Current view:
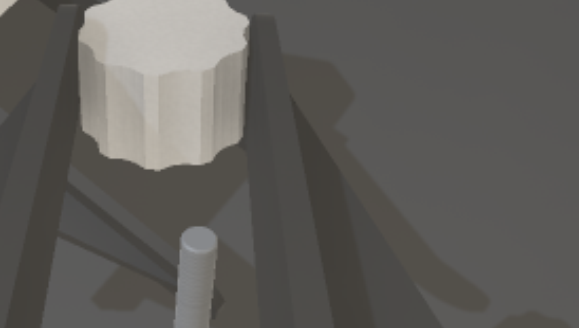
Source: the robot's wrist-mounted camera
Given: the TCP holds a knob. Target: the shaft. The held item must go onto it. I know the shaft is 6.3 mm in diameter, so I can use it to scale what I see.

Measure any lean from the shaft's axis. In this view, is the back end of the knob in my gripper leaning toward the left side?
Yes

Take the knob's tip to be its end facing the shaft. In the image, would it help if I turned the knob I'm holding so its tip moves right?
No

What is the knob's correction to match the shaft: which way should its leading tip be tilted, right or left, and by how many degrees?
Left, 3 degrees

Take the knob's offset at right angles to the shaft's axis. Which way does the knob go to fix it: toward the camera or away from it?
Away from the camera, 6 mm.

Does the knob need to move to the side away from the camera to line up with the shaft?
Yes

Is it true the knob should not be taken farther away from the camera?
No

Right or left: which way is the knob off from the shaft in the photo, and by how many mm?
Left, 7 mm

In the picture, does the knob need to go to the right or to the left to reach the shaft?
It needs to go to the right.

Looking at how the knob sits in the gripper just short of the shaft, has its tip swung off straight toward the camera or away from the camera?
Its tip has swung 2° toward the camera.

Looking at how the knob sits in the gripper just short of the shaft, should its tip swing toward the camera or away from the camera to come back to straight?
Its tip should swing 2° away from the camera.
